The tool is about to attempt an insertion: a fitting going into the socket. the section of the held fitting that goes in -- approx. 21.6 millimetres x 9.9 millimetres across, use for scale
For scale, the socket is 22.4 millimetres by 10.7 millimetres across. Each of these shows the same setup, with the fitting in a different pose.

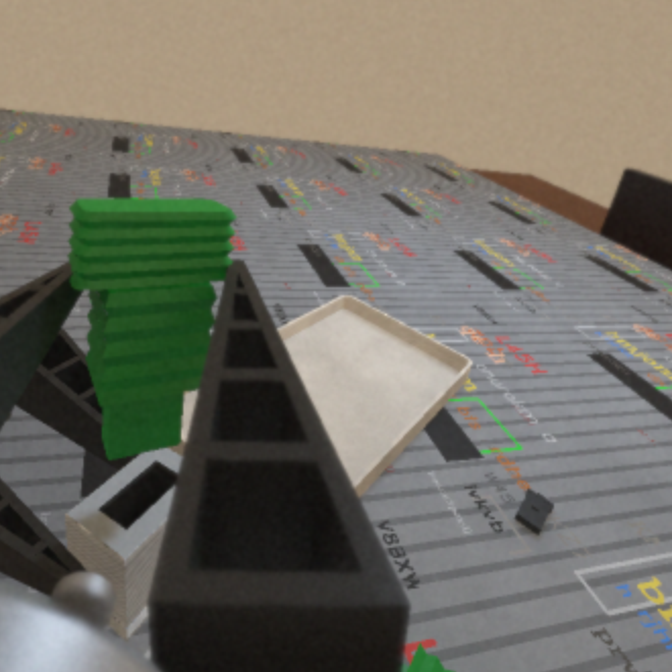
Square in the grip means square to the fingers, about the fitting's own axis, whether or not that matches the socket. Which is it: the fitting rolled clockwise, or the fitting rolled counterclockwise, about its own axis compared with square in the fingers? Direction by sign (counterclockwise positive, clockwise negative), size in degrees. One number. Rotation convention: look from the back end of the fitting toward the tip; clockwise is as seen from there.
27
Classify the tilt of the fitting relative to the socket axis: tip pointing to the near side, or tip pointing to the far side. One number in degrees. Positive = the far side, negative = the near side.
-5
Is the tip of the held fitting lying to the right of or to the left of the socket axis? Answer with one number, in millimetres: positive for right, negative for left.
0
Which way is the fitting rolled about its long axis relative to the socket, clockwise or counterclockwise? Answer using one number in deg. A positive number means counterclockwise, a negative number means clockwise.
-30
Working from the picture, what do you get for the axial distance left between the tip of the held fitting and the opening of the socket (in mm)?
18 mm

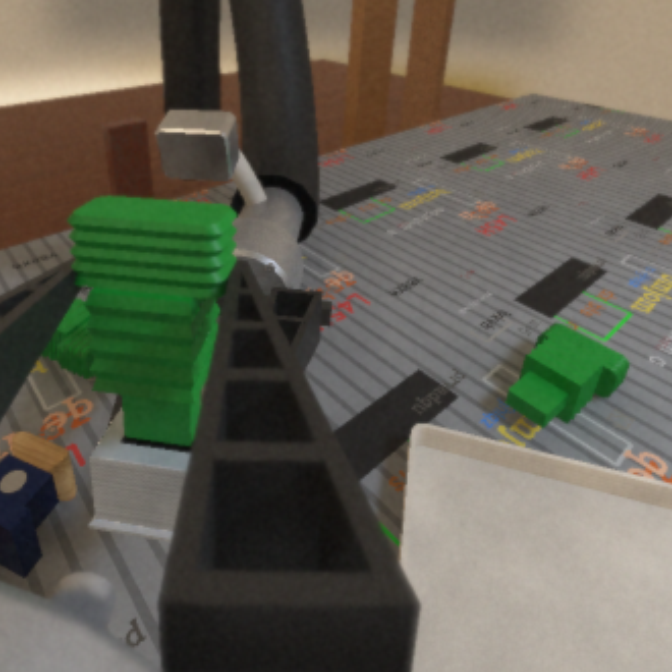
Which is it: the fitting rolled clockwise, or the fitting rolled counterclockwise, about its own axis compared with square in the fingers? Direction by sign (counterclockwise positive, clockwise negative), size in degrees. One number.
-10
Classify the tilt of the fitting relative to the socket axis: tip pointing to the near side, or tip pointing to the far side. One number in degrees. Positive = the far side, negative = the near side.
0
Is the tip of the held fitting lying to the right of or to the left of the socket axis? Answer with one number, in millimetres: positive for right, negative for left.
0
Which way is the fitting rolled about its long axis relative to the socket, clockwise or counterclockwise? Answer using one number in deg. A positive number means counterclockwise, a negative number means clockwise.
0
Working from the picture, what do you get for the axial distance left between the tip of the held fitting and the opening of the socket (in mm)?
1 mm

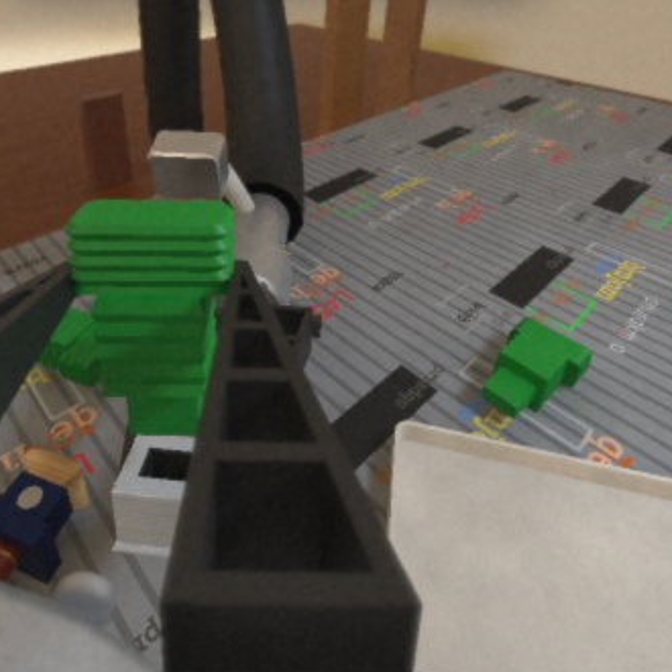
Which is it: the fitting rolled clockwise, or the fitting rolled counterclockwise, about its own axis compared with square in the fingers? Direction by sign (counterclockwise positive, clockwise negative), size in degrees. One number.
0
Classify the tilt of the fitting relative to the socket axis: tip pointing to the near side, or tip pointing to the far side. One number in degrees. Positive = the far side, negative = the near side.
-1
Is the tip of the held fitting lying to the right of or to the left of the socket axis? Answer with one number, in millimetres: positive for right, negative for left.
-2
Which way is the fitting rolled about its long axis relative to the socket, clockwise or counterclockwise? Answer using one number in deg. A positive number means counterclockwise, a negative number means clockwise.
7
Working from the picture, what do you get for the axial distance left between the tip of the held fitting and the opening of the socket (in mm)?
24 mm

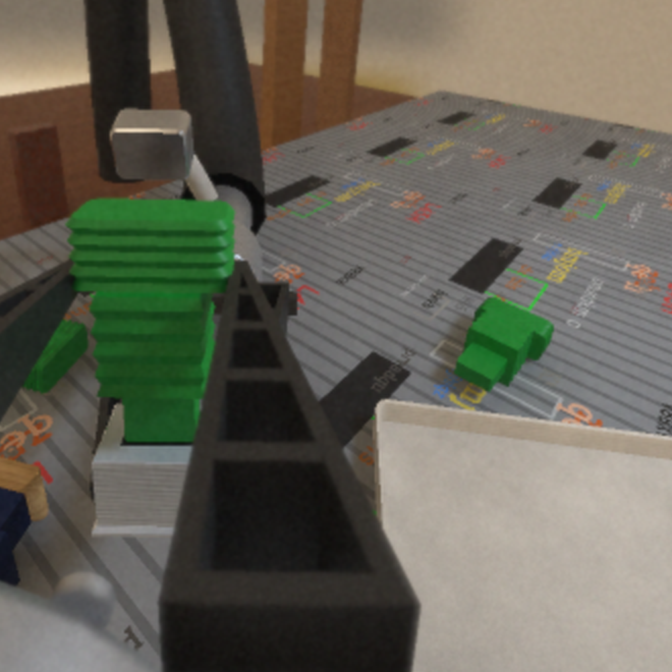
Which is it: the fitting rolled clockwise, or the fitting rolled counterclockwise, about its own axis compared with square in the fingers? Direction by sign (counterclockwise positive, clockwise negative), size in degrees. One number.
0
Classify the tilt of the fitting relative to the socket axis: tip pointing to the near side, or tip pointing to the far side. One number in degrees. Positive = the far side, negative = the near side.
0
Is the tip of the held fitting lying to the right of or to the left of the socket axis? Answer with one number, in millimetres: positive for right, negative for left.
0
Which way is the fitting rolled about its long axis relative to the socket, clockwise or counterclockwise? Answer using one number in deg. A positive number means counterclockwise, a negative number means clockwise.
0
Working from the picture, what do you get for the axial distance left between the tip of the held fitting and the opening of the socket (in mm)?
0 mm

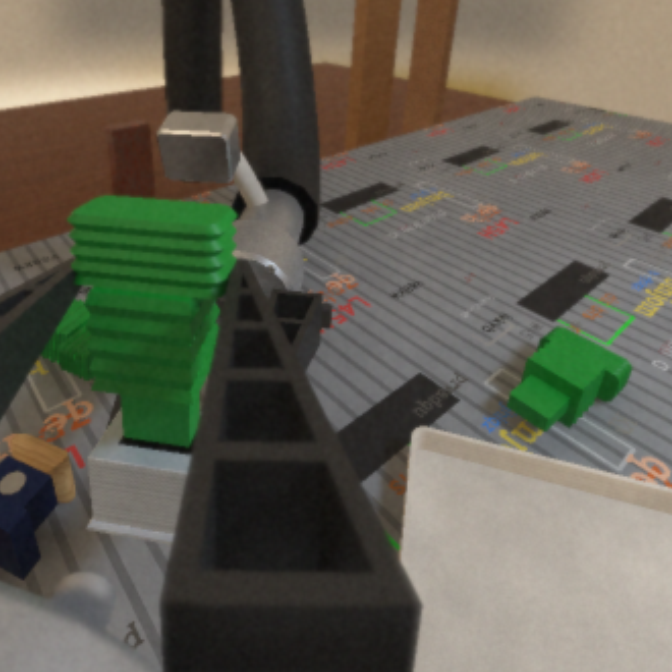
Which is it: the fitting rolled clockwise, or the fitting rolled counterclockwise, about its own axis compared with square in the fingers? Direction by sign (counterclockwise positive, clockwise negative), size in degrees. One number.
-10
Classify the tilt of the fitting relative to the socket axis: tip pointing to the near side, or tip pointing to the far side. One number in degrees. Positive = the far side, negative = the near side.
0
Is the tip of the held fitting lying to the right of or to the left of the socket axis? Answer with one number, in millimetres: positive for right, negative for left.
0
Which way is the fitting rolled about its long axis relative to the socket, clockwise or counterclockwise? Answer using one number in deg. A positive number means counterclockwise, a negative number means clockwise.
0
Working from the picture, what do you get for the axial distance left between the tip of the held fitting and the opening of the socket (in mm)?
1 mm

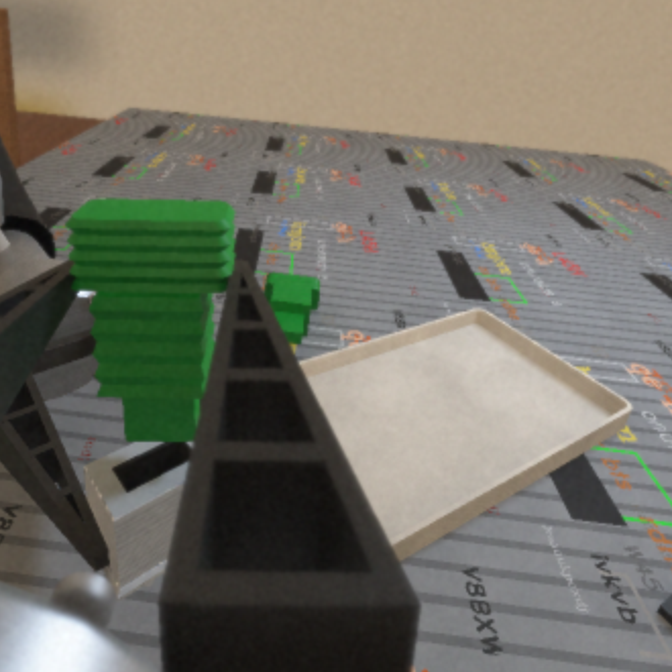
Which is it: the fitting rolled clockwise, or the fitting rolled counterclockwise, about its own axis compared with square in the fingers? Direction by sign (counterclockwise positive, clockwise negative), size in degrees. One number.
0
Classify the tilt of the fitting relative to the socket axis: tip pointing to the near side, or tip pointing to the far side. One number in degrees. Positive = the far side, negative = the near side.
2
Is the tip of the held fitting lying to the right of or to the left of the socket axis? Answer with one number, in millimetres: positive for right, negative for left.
3
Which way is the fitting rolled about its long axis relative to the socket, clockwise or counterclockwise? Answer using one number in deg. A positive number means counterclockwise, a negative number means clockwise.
-37
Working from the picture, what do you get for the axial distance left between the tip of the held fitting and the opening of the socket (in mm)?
10 mm
